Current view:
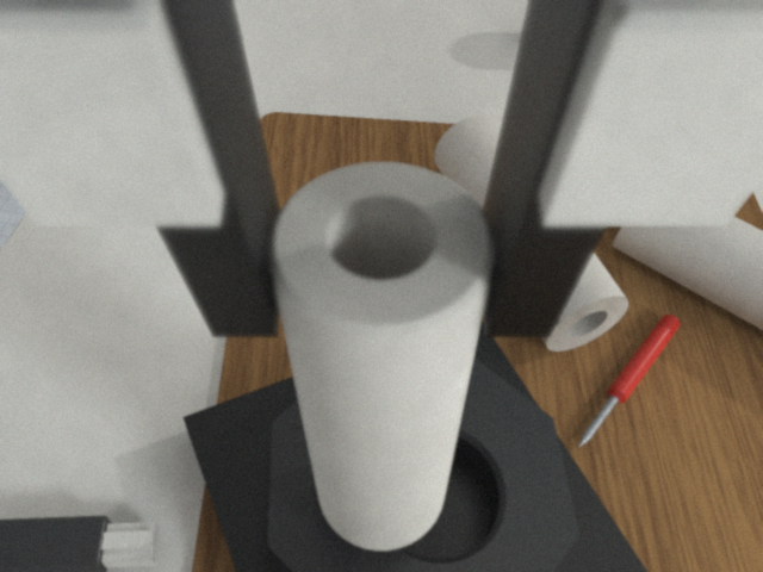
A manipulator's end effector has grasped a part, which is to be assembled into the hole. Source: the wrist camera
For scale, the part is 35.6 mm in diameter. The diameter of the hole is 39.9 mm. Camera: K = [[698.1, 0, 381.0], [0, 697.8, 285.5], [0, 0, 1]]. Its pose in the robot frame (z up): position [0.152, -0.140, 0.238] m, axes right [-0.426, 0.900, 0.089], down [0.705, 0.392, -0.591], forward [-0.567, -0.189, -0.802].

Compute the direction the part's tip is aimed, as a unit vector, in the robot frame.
[-0.04, 0.08, -1.00]
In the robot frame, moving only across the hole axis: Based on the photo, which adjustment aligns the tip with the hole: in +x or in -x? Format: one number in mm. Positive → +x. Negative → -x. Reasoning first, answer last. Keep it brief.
Move right ≈ 15.0 mm, along [-0.10, 0.99, 0.00]
Move away from the camera ≈ 9.8 mm, along [-0.99, -0.10, 0.00]
x: 15.0 × -0.1 + 9.8 × -0.99 = -11.2 mm
Answer: -11.2
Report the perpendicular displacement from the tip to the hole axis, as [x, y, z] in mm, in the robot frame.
[-11.3, 13.9, 0.0]
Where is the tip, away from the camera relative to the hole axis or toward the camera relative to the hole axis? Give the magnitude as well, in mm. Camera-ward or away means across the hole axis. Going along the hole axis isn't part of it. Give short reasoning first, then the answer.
Tip at x=381, y=485, hole at x=435, y=488
Gap along the axis ≈ 12.6 mm
Pushed straight in, it lands at x=377, y=500
Its miss has a component of 31.7 px toward the camera
Scale that way ≈ 3.24 px/mm
Offset = 31.7 / 3.24 = 9.8 mm
Answer: toward, 9.8 mm
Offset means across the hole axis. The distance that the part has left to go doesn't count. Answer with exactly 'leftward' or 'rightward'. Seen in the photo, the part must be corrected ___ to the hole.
rightward
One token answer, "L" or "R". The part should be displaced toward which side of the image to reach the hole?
R
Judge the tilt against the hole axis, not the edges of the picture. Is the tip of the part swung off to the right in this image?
Yes.
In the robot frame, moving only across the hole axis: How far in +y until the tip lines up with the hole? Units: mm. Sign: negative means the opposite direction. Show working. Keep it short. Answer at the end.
Move right ≈ 15.0 mm, along [-0.10, 0.99, 0.00]
Move away from the camera ≈ 9.8 mm, along [-0.99, -0.10, 0.00]
y: 15.0 × 0.99 + 9.8 × -0.1 = 13.9 mm
Answer: +13.9
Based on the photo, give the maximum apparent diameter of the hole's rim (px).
135 px
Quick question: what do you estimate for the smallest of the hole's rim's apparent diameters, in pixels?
125 px
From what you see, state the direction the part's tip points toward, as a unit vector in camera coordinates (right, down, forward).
[0.00, 0.59, 0.80]
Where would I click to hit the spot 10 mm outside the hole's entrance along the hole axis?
x=440, y=476
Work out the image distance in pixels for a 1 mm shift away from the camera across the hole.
3.2
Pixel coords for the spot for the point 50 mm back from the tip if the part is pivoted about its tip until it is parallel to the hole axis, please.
x=401, y=404
